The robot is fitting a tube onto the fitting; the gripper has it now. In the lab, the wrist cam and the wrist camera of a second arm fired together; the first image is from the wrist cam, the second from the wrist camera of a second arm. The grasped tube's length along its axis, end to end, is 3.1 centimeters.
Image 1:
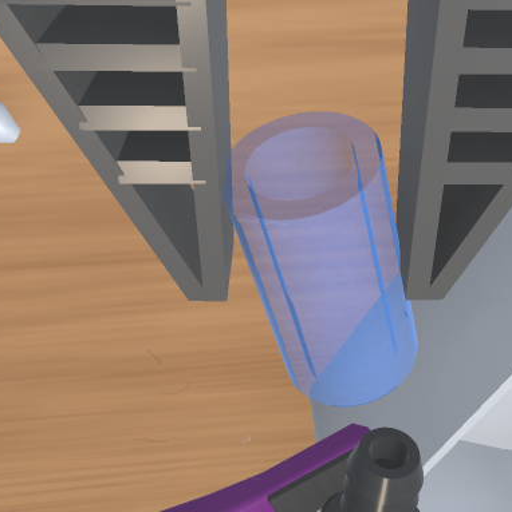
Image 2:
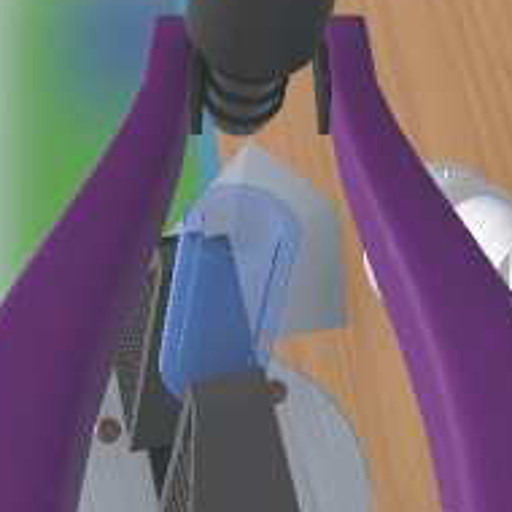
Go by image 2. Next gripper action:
Tilt the tube's tail end 17.3 degrees away from the camera, pivoting on its leading end. Move the tube 3.9 mm left and 6.2 mm away from the camera. Then slide it straight on.
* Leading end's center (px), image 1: (351, 350)
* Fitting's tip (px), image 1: (389, 452)
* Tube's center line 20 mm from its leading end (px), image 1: (320, 239)
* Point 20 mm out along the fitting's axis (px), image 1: (410, 349)
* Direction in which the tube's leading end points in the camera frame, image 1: [0.18, 0.74, 0.65]
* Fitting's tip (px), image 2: (238, 108)
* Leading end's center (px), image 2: (242, 222)
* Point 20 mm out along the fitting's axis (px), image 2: (223, 185)
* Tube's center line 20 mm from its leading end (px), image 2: (223, 318)
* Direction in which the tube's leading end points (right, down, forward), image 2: [0.16, -0.79, -0.59]
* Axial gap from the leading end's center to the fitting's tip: 18.4 mm
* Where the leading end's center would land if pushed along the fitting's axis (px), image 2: (259, 153)
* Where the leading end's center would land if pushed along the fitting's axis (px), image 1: (336, 444)
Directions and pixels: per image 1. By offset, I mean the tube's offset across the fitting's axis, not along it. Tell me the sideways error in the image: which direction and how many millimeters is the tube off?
Left, 7.3 mm
